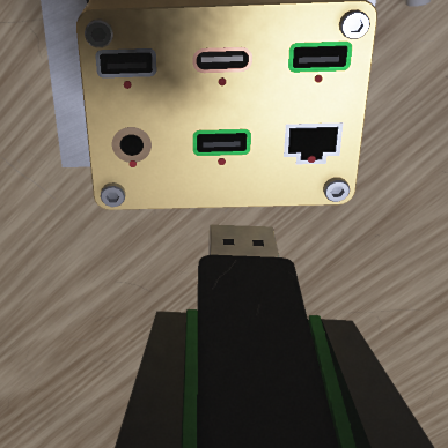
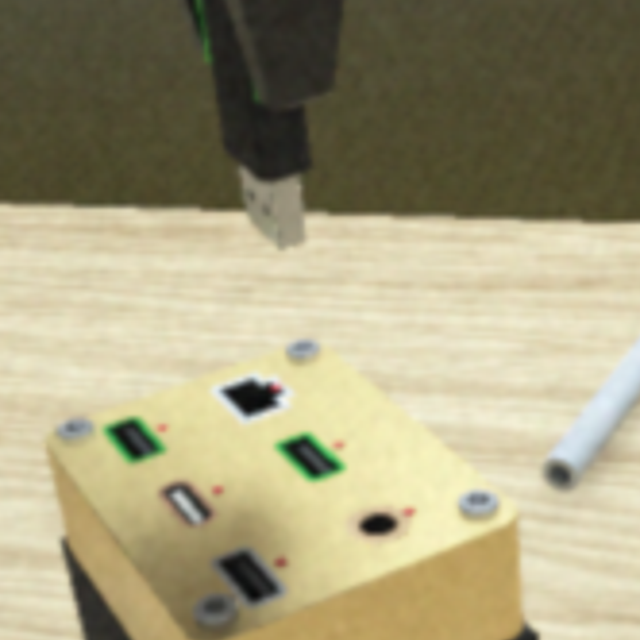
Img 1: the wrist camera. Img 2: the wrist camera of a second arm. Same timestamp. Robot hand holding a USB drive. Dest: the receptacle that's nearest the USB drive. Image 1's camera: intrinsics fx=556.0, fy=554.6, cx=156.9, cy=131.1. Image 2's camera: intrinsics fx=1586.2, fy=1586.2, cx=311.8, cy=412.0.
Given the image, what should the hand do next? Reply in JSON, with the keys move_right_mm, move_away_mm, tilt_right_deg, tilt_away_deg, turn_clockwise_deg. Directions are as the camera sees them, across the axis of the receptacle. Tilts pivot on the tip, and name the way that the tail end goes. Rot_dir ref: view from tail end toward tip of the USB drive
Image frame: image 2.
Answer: {"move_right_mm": 0.3, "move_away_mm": 0.0, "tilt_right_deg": 0, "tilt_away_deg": 3, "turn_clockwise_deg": -2}

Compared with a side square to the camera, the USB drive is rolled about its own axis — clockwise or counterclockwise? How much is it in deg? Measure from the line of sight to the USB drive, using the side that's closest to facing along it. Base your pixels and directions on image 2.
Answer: counterclockwise, 21°
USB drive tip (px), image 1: [240, 234]
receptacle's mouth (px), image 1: [221, 142]
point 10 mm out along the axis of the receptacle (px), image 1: [225, 160]
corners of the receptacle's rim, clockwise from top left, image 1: [196, 134], [247, 132], [246, 151], [197, 152]
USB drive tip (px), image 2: [277, 231]
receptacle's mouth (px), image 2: [309, 456]
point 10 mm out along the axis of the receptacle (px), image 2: [302, 405]
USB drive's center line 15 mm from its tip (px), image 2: [264, 141]
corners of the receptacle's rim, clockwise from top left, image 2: [278, 445], [306, 434], [341, 469], [313, 480]
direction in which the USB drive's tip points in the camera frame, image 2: [0.11, 0.81, 0.57]
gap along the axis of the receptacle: 41.0 mm
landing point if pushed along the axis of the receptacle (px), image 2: [307, 457]
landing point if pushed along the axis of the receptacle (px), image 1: [222, 141]

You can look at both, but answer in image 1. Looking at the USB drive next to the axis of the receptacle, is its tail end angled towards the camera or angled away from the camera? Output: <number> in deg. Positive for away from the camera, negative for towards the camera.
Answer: -2

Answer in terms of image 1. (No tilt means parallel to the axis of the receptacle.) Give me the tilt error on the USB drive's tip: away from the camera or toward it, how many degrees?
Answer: Away from the camera, 2°
